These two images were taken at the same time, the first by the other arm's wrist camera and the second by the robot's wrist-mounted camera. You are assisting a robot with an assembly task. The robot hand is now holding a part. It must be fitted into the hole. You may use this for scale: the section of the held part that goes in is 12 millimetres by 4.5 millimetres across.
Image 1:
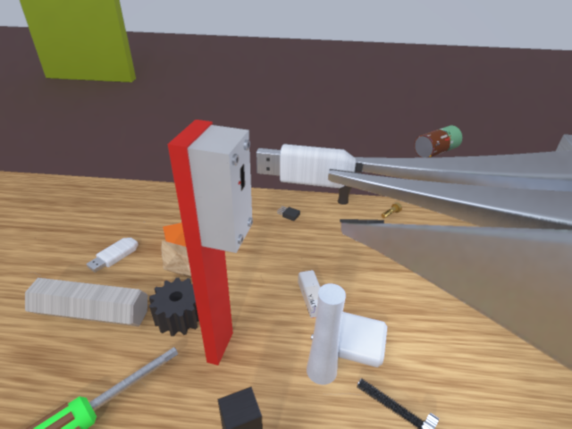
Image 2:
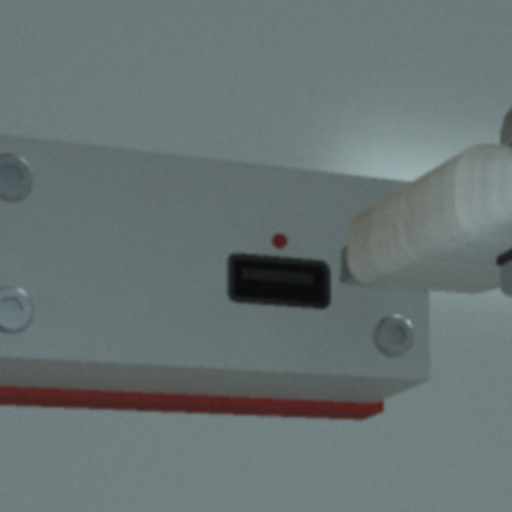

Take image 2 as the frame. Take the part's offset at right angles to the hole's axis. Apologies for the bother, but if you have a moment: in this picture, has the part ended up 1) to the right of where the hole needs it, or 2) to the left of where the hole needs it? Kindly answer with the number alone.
1
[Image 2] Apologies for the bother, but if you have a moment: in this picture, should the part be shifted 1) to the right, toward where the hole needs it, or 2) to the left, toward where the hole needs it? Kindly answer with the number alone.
2
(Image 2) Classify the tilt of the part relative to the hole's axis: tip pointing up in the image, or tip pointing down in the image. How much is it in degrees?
6 degrees up
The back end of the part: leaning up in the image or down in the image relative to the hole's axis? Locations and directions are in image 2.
down
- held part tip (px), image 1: (257, 160)
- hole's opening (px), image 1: (242, 177)
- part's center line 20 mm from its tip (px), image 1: (297, 164)
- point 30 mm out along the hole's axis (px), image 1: (298, 186)
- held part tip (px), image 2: (384, 270)
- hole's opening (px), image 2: (279, 281)
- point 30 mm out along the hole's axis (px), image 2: (359, 209)
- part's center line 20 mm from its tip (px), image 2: (450, 241)
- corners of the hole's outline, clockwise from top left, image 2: (233, 258), (324, 266), (324, 303), (233, 296)
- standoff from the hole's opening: 0.9 cm
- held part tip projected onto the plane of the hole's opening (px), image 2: (360, 287)
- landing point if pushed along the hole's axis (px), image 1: (241, 158)
